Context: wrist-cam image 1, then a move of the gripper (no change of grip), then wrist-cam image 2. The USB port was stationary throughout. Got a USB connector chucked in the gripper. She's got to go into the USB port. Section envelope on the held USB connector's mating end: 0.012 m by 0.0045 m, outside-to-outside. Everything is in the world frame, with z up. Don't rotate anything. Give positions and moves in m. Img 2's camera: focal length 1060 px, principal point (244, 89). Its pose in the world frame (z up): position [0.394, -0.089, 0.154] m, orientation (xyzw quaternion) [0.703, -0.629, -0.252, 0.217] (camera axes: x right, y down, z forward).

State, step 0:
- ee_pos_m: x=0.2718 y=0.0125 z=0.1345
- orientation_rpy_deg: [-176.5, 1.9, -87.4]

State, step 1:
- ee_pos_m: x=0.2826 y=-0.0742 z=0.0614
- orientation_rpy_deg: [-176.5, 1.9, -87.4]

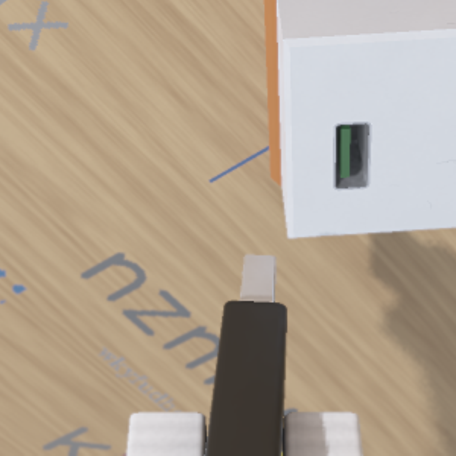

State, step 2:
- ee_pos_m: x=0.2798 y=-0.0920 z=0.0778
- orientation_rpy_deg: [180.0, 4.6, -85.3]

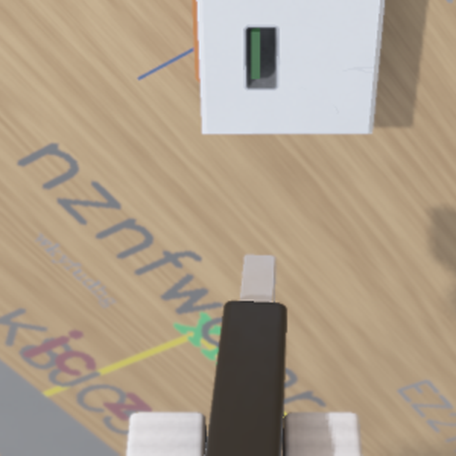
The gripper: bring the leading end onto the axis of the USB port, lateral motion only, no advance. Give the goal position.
x=0.2937 y=-0.0914 z=0.0778
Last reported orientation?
[180.0, 4.6, -85.3]
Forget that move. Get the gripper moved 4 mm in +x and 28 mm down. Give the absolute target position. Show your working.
Now at x=0.2798 y=-0.0920 z=0.0778
Move by x=0.0040 y=0.0000 z=-0.0280
x: 0.2798 + 0.0040 = 0.2838
y: -0.0920 + 0.0000 = -0.0920
z: 0.0778 - 0.0280 = 0.0498
=> x=0.2838 y=-0.0920 z=0.0498
